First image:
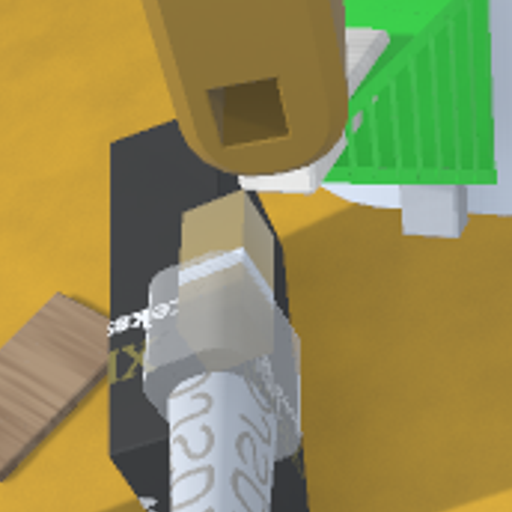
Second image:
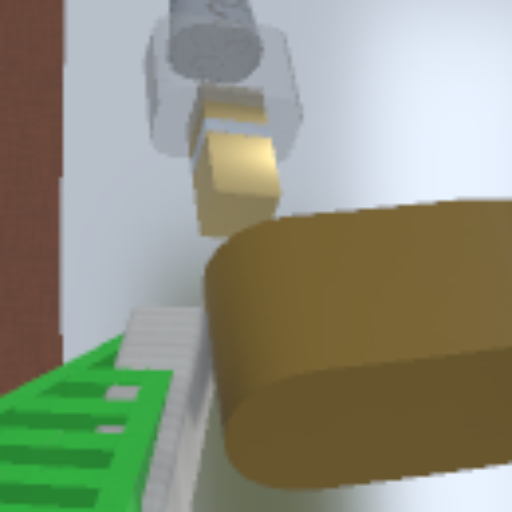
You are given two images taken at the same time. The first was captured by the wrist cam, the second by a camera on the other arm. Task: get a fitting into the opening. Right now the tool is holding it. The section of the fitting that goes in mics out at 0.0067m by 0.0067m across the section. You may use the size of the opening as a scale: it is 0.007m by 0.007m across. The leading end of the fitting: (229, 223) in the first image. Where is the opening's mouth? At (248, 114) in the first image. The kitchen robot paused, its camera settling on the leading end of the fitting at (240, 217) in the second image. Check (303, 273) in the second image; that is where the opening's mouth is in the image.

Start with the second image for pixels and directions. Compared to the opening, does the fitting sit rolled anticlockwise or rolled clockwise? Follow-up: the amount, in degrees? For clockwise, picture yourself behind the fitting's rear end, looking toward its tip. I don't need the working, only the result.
anticlockwise, 14°
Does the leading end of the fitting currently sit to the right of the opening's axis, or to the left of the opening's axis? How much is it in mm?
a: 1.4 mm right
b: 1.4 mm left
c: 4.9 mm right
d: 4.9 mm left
d
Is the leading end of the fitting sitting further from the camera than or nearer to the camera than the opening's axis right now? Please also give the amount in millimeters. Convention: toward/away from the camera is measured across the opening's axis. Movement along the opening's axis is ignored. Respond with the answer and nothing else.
further, 2.2 mm
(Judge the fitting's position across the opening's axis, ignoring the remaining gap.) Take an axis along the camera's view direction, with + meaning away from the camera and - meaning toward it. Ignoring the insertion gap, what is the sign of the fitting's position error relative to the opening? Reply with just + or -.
+
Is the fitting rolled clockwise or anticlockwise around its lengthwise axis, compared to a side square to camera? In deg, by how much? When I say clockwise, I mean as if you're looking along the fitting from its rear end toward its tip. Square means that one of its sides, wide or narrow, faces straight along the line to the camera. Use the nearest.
anticlockwise, 20°
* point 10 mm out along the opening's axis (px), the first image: (247, 179)
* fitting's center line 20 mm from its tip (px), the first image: (224, 370)
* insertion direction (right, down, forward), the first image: [0.03, -0.80, 0.60]
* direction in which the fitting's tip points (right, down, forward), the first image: [0.03, -0.80, 0.60]
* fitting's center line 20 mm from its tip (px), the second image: (220, 84)
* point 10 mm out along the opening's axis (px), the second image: (287, 197)
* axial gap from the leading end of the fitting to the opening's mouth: 10.5 mm
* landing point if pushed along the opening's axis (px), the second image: (254, 297)
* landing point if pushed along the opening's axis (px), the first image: (231, 155)
